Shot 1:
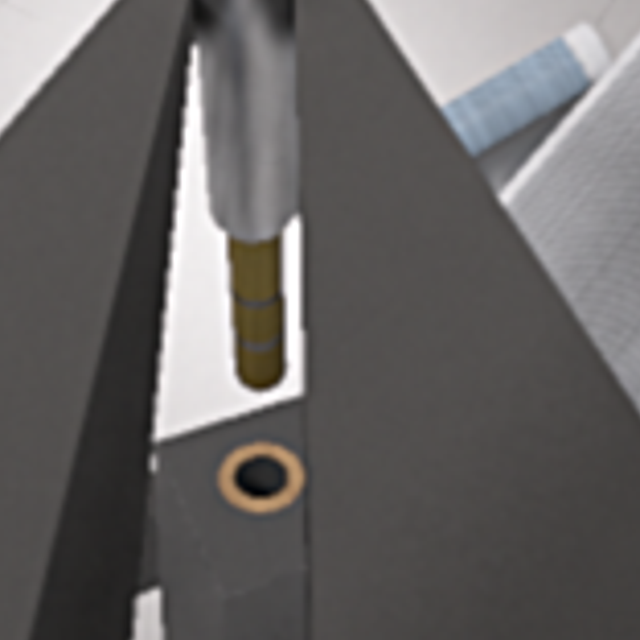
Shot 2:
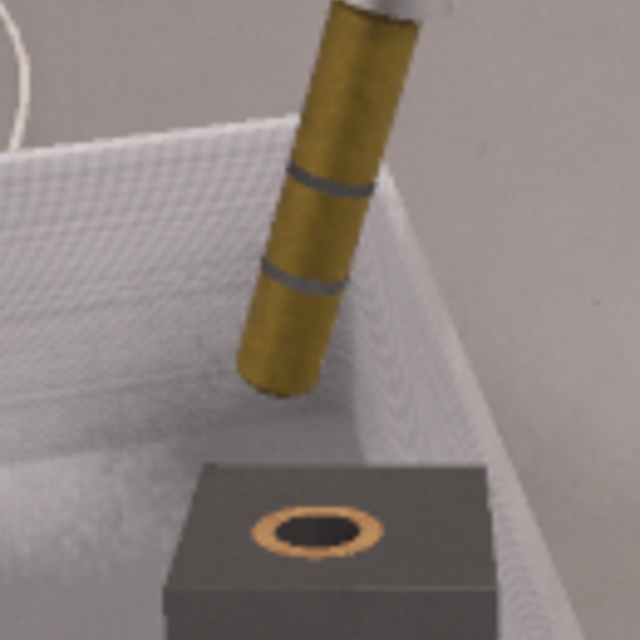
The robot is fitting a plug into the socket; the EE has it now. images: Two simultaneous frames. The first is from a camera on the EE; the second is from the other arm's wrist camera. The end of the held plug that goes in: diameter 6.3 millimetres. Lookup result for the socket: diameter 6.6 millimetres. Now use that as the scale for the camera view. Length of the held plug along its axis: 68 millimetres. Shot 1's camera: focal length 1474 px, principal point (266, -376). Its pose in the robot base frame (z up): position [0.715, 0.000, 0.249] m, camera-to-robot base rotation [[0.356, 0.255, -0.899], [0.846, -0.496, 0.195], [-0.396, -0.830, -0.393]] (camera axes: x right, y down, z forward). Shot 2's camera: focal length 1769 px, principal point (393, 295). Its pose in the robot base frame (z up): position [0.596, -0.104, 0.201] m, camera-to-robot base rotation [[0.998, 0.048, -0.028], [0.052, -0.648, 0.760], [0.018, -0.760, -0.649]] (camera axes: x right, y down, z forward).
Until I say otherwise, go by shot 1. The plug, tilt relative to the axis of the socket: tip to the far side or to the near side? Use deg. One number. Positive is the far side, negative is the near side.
17

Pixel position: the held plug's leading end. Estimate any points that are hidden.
(261, 371)

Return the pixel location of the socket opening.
(261, 477)

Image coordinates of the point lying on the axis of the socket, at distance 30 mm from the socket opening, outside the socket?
(256, 248)

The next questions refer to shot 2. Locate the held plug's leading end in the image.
(273, 383)

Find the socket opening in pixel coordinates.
(317, 531)

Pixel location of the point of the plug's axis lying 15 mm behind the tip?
(324, 198)

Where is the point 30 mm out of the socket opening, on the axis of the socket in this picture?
(312, 133)

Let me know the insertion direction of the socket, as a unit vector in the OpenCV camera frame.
[0.00, 0.96, 0.27]

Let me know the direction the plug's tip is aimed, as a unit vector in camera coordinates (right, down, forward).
[-0.27, 0.89, 0.38]

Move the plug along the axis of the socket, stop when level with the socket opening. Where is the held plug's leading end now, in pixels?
(276, 523)

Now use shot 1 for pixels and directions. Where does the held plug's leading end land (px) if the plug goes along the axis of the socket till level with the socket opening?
(262, 452)

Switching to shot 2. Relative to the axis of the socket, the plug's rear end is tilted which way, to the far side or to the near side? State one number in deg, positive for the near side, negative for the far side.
8

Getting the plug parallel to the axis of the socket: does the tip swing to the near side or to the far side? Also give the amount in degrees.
near side, 8°
